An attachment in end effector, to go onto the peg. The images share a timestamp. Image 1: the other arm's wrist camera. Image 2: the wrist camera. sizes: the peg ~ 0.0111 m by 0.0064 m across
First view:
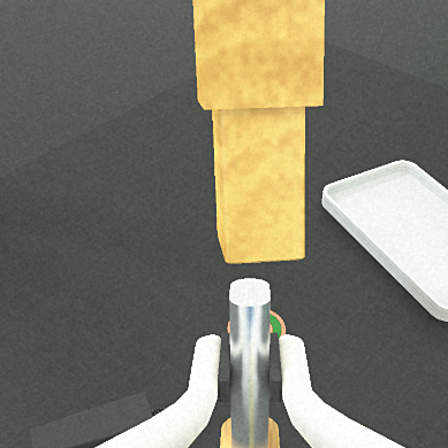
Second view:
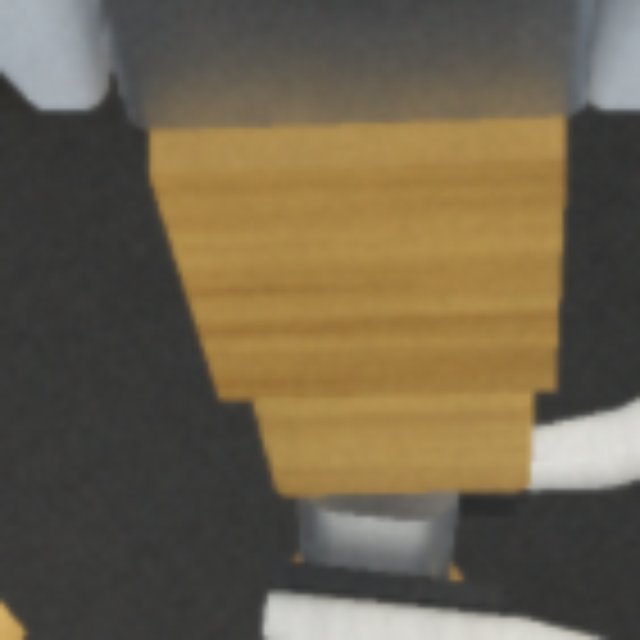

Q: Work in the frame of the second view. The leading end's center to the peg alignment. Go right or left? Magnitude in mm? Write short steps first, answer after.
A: Leading end at (402, 408), peg at (378, 471)
Gap along the axis ≈ 8.1 mm
Pushed straight on, it lands at (399, 456)
Its miss has a component of 20.7 px right
Scale that way ≈ 14.92 px/mm
Offset = 20.7 / 14.92 = 1.4 mm
Final answer: left, 1.4 mm
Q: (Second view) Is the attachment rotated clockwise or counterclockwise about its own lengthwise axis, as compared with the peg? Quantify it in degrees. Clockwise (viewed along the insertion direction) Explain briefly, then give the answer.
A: Across its leading end, its midline runs from (276, 412) to (528, 405)
Matched to the peg, that would run from (277, 397) to (528, 420)
So it's rolled about 7° counterclockwise
Final answer: counterclockwise, 7 degrees
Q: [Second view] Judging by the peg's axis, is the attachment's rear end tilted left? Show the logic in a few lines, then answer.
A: Leading end at (402, 408)
30 mm back along its center line: (376, 190)
If it were straight, that would be at (414, 181)
The difference has a component of 37.6 px left
At about 19.38 px/mm, that's 37.6 / 19.38 = 1.9 mm
Its rear end leans asin(1.9 / 30) = 4° that way, so its leading end points right
Final answer: yes
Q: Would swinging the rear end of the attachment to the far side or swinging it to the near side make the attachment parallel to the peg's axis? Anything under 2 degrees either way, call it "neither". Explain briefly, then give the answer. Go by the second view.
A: Leading end at (402, 408)
30 mm back along its center line: (376, 190)
If it were straight, that would be at (414, 181)
The difference has a component of 9.8 px to the near side
At about 17.13 px/mm, that's 9.8 / 17.13 = 0.6 mm
Its rear end leans asin(0.6 / 30) = 1° that way, so its leading end points to the far side
Final answer: neither
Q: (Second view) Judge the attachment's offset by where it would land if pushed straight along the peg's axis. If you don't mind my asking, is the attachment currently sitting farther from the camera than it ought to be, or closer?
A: farther
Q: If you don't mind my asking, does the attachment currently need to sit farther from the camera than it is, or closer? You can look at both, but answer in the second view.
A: closer
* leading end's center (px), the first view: (258, 247)
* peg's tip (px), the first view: (249, 291)
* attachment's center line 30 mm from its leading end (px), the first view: (254, 38)
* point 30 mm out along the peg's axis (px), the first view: (249, 98)
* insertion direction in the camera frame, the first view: [0.00, 0.92, 0.40]
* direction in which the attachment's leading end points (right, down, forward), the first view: [0.02, 0.94, 0.34]
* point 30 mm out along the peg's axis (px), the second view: (384, 271)
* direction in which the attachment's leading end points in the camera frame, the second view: [0.07, 0.46, 0.88]
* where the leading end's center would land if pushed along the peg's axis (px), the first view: (258, 295)
